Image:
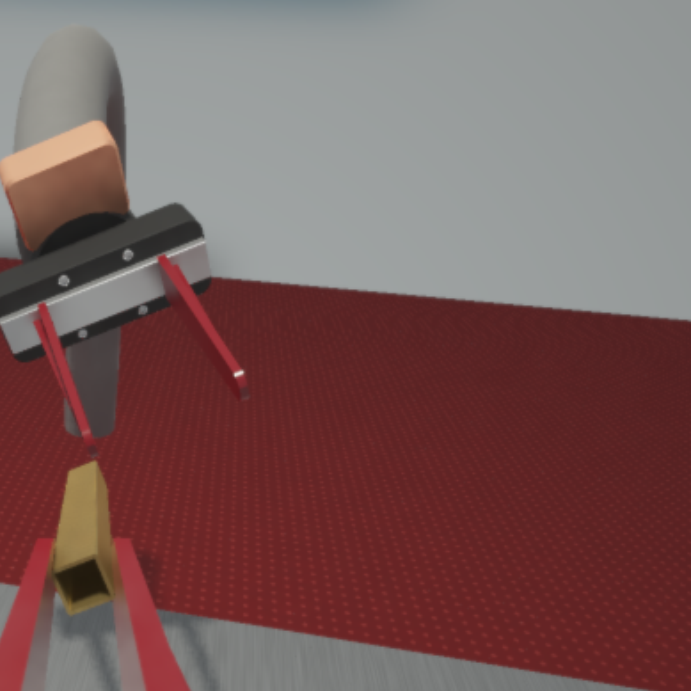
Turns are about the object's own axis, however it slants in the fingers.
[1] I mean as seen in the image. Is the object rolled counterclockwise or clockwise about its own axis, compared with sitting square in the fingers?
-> counterclockwise
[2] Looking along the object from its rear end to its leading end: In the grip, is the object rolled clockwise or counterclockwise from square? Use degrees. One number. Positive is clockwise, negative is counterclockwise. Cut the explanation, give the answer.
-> -22
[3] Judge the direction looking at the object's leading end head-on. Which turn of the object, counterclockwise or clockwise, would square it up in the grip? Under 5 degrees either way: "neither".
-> counterclockwise
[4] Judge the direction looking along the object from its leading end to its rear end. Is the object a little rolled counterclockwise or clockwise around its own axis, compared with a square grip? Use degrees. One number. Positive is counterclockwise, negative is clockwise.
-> -22
